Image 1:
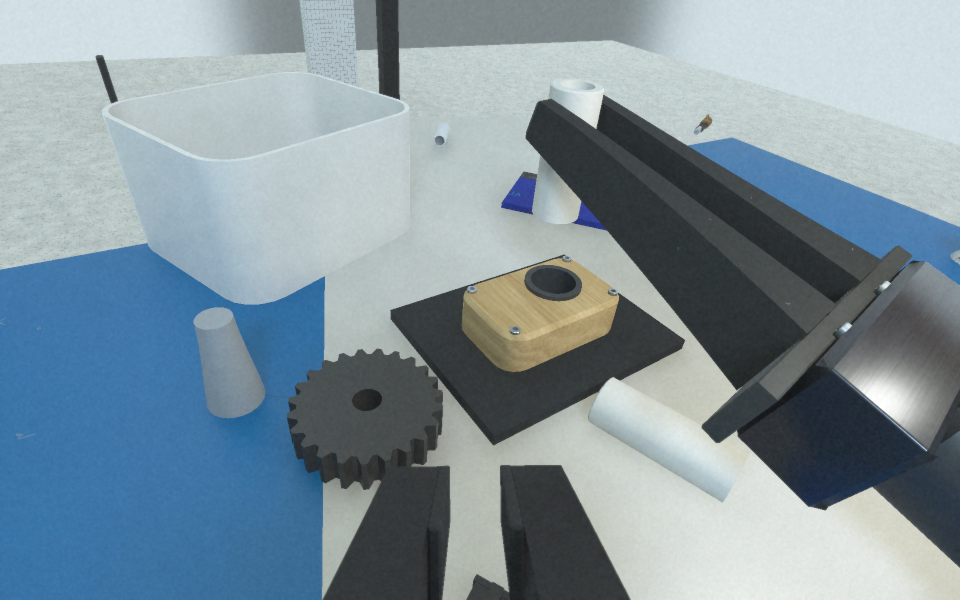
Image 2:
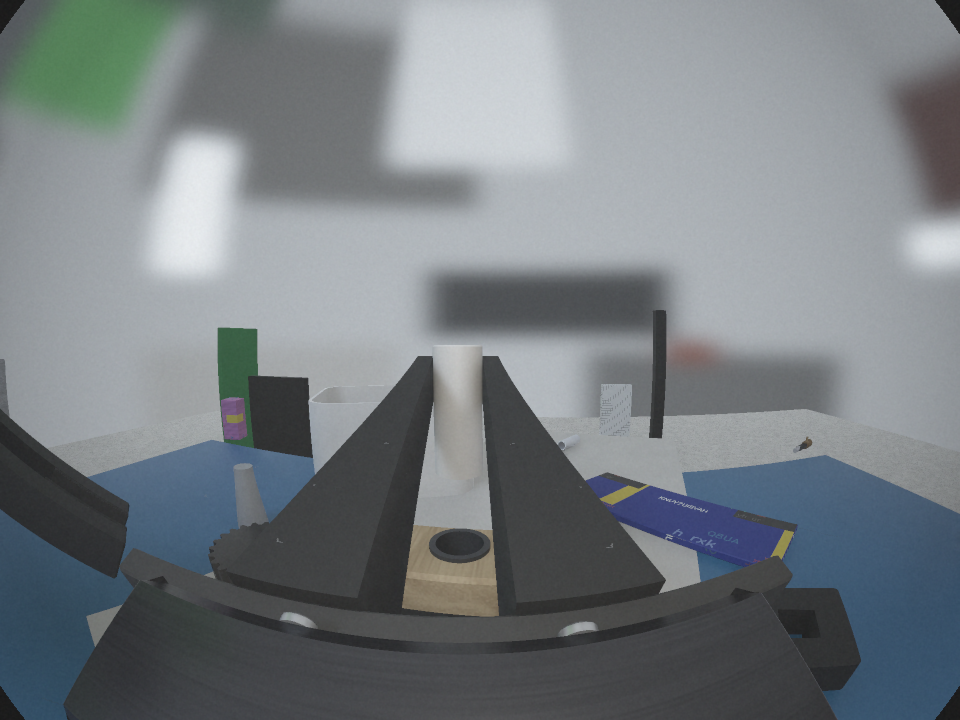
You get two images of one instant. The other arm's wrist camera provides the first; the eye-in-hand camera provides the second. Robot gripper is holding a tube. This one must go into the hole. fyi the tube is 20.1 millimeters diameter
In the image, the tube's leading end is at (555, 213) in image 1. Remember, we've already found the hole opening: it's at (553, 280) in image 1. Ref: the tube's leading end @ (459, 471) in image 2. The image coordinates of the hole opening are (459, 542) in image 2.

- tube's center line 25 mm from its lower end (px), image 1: (564, 157)
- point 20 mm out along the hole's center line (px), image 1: (560, 243)
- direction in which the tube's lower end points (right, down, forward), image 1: [-0.07, 0.80, 0.59]
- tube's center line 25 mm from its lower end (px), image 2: (458, 414)
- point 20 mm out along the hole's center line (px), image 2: (458, 502)
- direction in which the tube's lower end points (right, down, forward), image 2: [0.00, 1.00, 0.04]
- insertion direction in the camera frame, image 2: [0.00, 1.00, 0.04]
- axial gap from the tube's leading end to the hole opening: 32.1 mm
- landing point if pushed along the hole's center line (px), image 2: (460, 535)
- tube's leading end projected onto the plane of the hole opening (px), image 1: (544, 274)

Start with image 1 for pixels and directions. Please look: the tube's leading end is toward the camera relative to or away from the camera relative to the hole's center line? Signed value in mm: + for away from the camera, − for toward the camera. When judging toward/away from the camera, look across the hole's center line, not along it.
3.9

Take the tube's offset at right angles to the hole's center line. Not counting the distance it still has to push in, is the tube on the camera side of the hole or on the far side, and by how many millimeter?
On the far side, 3.9 mm.

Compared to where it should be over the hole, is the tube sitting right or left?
left

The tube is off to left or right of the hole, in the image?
Left

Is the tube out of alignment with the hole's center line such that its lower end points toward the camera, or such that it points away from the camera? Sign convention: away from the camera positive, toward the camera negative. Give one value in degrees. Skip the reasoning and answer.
0

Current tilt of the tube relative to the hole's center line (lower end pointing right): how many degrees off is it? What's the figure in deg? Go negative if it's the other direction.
0

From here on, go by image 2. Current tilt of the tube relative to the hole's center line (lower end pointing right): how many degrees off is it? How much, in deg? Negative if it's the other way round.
0
